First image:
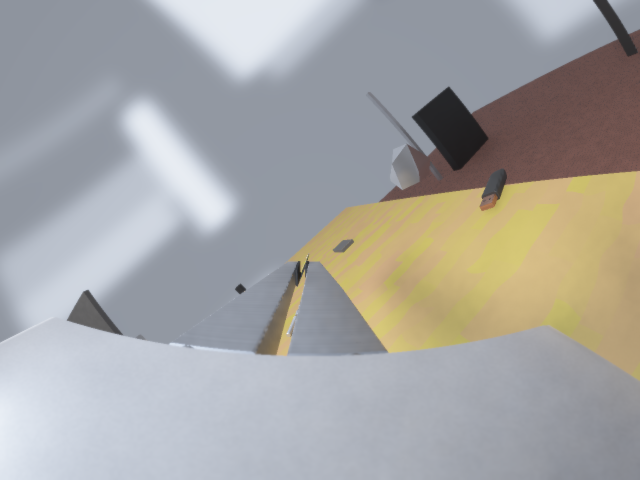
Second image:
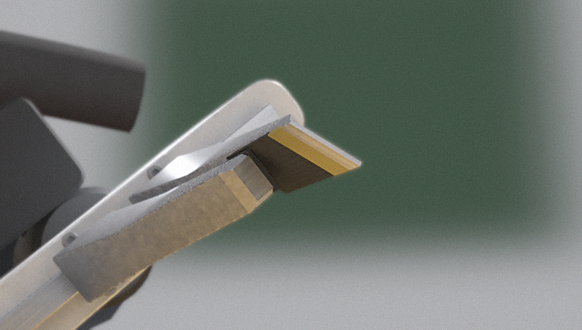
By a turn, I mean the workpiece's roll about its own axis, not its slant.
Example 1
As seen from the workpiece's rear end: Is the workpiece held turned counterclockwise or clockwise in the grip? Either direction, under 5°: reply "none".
clockwise
